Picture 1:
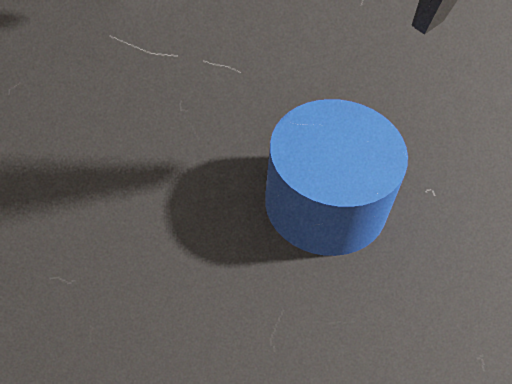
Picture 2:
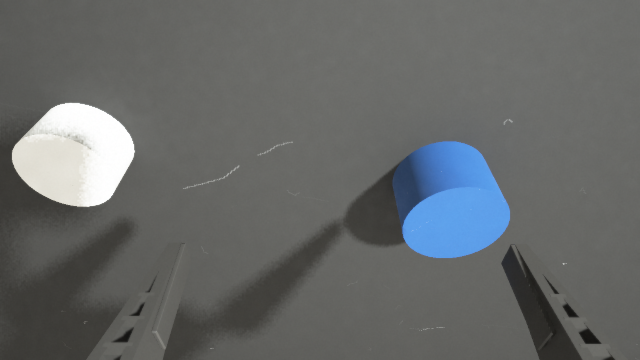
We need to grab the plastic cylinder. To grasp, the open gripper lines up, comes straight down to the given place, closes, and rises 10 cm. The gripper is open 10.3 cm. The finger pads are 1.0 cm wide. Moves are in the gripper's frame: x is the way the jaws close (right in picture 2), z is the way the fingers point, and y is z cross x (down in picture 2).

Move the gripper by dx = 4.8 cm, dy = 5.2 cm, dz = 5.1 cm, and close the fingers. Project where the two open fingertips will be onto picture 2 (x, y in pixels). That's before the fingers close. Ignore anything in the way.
[330, 236] and [530, 237]

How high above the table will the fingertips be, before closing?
2.0 cm

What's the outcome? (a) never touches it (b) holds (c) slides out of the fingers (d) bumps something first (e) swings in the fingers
c
